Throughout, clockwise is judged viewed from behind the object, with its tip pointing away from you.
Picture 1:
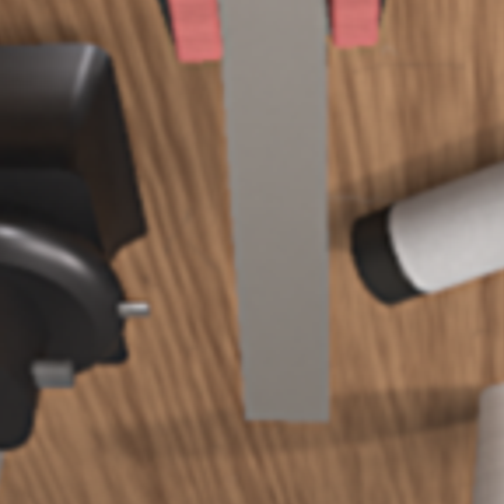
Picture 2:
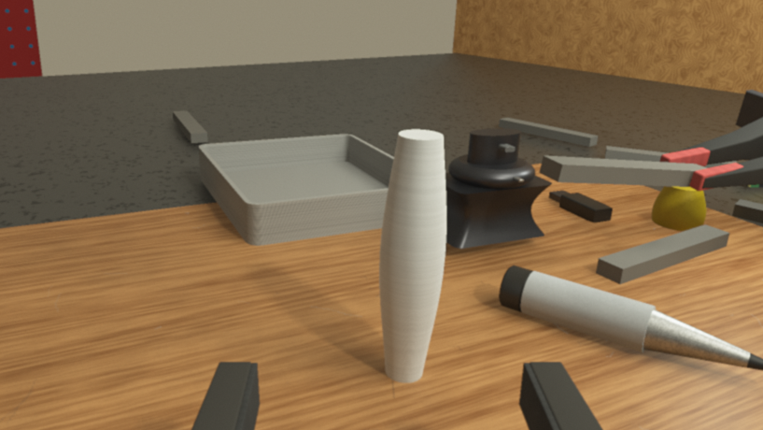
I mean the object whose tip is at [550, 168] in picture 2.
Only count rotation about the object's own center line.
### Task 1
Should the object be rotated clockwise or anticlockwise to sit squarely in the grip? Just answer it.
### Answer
Anticlockwise
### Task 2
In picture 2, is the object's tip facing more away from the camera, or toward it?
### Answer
Toward
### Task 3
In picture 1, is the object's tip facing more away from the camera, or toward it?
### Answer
Away
